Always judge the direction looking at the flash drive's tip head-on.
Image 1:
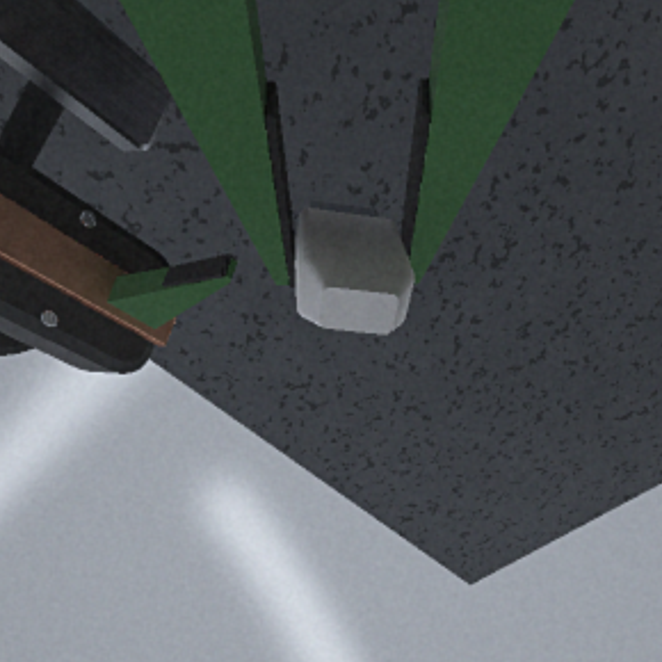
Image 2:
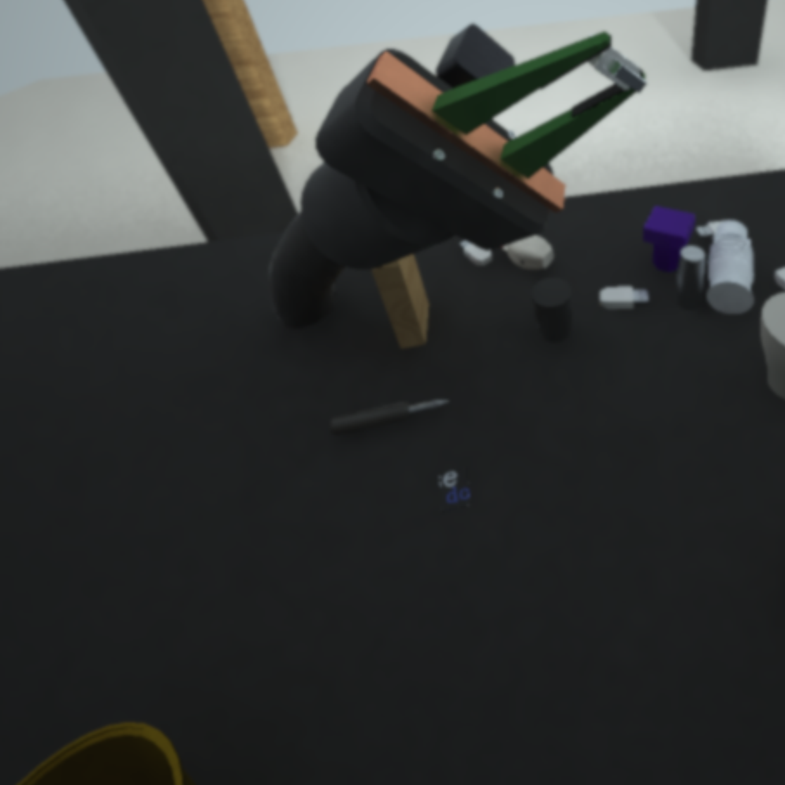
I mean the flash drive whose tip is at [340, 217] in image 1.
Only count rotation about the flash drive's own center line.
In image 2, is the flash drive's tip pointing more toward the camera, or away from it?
toward

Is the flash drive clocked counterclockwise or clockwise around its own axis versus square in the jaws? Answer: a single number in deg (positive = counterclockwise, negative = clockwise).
9

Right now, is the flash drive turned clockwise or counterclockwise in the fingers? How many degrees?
9° counterclockwise
